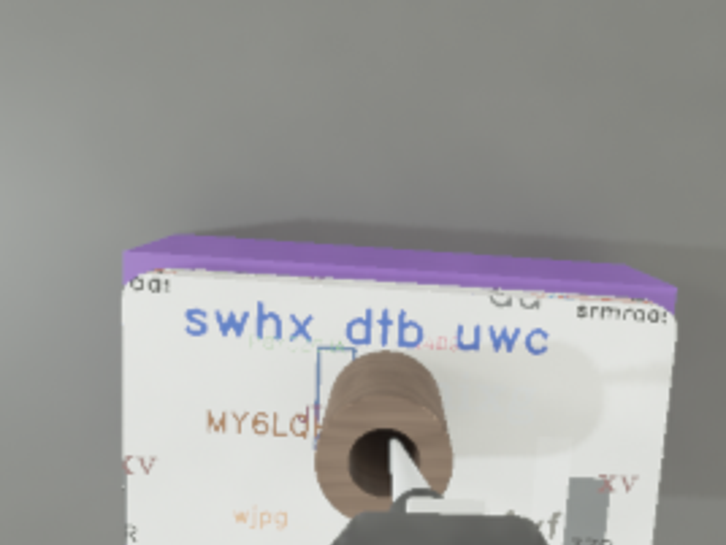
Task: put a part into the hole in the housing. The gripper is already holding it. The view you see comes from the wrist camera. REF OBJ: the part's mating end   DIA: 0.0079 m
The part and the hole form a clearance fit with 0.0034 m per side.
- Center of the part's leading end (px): x=394, y=443
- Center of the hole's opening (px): x=384, y=462
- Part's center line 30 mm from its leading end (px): x=409, y=487
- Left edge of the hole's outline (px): x=347, y=463
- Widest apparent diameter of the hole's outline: 73 px
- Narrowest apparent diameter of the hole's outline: 69 px
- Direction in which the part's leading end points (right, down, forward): [-0.20, -0.20, 0.96]
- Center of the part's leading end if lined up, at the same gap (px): x=384, y=464
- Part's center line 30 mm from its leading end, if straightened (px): x=395, y=491
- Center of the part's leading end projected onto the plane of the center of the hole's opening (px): x=394, y=441
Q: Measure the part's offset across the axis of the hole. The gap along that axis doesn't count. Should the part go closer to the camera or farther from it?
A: Farther
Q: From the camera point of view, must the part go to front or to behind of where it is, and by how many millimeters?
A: To behind, 4.4 mm
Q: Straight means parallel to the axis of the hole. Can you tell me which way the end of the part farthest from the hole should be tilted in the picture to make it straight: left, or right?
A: Left
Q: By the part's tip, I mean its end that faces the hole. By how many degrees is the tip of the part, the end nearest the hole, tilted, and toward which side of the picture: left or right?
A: 4.5° to the left
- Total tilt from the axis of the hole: 4.7°
